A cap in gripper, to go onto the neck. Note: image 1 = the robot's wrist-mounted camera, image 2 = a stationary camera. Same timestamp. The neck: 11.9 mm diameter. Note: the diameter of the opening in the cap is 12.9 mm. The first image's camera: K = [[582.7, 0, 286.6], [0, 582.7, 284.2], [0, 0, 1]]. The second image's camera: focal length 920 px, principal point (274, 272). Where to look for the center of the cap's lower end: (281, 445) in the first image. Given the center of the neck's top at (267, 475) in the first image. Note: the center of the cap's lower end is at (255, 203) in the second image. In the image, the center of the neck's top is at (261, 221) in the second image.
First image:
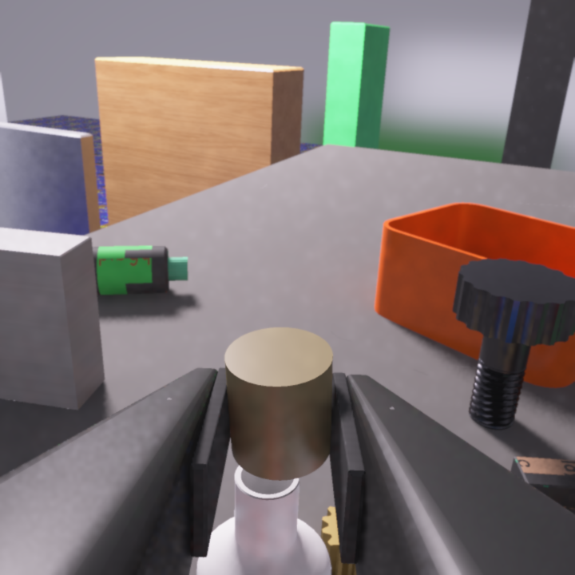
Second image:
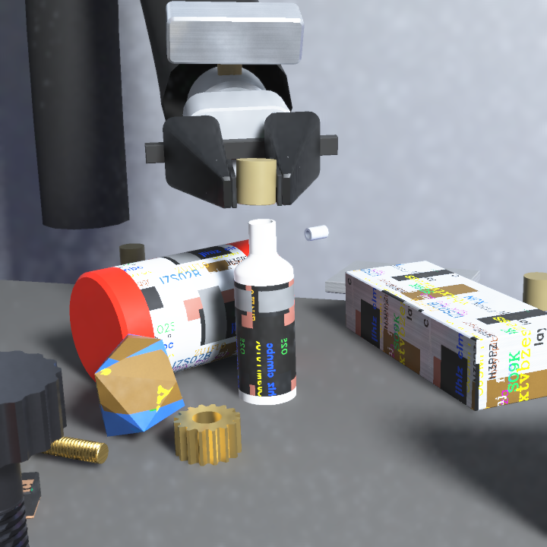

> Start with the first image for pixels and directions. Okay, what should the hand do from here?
Swing the cap's rear end 3° right and 3° farther from the camera, pivoting on its lower end. Move the cap 2.2 mm left and 1.6 mm farther from the camera. Then push it straight on.
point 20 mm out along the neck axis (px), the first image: (270, 380)
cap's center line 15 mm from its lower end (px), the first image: (279, 373)
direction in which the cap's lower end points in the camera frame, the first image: [0.02, 0.90, 0.44]
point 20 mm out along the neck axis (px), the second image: (260, 175)
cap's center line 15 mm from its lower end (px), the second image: (256, 168)
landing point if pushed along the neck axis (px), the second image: (256, 221)
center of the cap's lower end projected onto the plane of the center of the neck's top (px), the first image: (279, 481)
